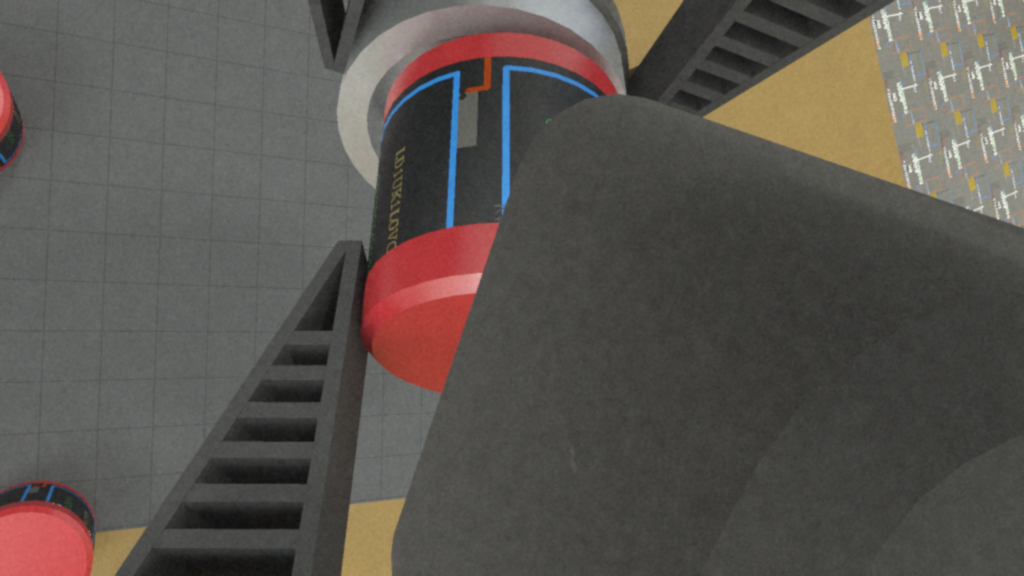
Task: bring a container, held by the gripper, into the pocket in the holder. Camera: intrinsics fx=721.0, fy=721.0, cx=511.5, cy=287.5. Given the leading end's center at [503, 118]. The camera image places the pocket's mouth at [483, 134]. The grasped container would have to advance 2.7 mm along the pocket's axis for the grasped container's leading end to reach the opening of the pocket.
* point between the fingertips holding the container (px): [503, 268]

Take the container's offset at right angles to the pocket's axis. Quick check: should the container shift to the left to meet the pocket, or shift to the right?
It should shift to the left.

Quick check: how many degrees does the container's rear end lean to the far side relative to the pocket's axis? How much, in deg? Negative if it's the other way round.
+6

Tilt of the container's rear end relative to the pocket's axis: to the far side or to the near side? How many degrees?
far side, 6 degrees
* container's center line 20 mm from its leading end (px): [503, 198]

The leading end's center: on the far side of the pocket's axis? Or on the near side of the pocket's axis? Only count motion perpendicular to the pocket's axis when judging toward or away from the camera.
near side

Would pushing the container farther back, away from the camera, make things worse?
No

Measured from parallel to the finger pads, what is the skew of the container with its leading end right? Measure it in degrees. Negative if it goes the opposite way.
0
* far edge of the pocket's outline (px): [483, 211]
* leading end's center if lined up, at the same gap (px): [483, 143]
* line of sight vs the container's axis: 48 degrees
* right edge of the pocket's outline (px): [598, 137]
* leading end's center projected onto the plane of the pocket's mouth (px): [503, 109]

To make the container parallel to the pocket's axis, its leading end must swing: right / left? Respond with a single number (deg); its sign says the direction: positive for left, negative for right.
0

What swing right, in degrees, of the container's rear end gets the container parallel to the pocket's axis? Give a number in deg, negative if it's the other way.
0
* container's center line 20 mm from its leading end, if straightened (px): [502, 191]
